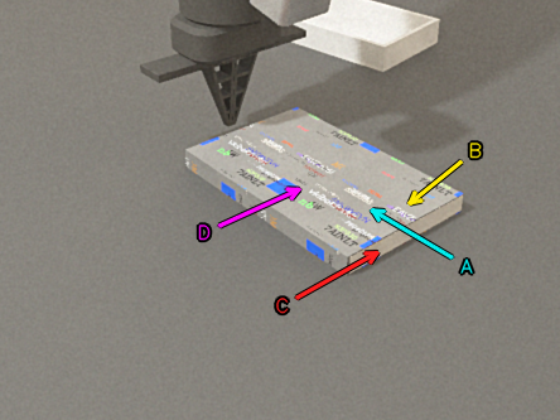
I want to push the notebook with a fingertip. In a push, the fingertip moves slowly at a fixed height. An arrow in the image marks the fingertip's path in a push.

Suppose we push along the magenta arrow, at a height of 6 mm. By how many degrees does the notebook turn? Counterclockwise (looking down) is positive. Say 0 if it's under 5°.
0
